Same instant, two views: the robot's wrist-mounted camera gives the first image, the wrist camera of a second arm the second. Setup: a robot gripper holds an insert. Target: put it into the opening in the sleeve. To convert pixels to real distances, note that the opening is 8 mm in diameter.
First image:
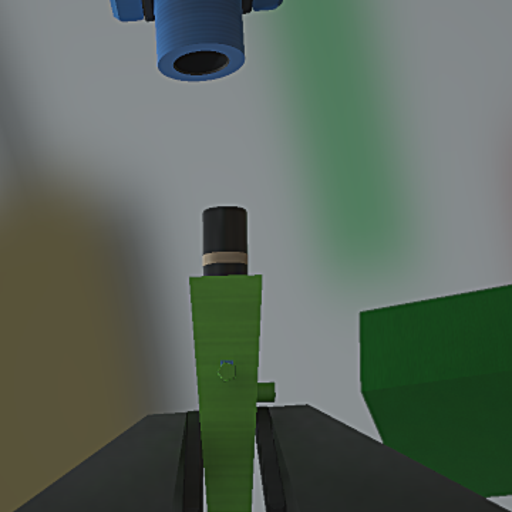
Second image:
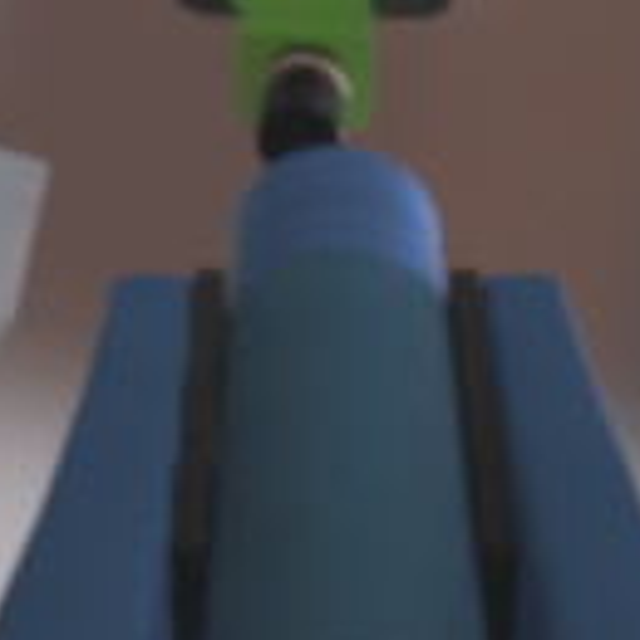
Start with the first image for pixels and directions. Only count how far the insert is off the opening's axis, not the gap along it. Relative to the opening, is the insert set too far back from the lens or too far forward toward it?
Too far back from the lens, 5.5 mm.

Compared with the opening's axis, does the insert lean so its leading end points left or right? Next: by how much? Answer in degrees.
2° right

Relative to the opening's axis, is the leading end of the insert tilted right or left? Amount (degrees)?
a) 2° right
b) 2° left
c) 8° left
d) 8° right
a

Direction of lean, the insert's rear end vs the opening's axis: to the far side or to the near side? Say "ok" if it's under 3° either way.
ok
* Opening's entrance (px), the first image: (201, 63)
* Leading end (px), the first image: (224, 211)
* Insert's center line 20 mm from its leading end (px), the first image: (226, 339)
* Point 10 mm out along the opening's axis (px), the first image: (204, 128)
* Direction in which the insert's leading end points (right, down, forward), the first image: [-0.01, -1.00, 0.03]
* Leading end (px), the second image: (298, 143)
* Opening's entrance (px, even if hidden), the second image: (334, 233)
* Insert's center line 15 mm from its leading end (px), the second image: (307, 58)
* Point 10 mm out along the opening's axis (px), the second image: (332, 156)
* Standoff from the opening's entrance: 21.3 mm
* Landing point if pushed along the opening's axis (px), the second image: (297, 301)
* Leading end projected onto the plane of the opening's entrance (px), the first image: (216, 77)

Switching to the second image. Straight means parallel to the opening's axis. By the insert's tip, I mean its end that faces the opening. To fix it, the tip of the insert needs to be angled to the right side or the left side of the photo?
It needs to be angled to the right side.

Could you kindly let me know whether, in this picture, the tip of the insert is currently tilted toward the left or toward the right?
The tip is tilted toward the left.
